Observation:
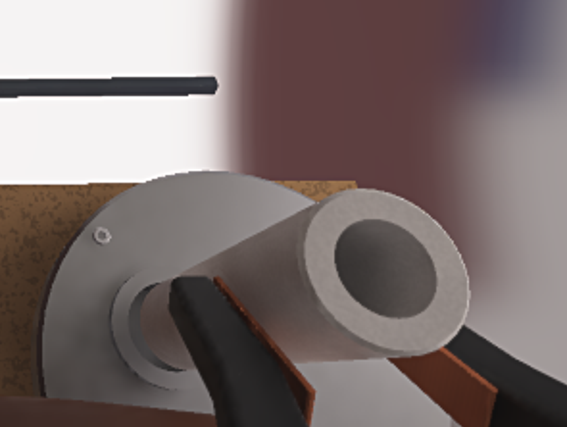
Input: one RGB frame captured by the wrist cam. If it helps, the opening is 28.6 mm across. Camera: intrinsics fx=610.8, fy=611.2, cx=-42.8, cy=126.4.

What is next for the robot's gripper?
It's lined up and straight, so push it straight in.
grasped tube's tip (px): (183, 323)
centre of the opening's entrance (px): (171, 325)
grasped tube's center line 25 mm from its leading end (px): (214, 315)
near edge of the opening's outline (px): (130, 337)
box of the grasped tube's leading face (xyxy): [140, 279, 228, 370]
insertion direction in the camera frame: [0.01, 0.39, 0.92]
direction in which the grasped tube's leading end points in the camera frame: [0.01, 0.39, 0.92]
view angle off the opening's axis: 18.4 degrees
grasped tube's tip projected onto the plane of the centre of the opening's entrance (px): (170, 327)
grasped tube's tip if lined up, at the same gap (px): (184, 321)
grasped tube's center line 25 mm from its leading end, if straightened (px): (214, 315)
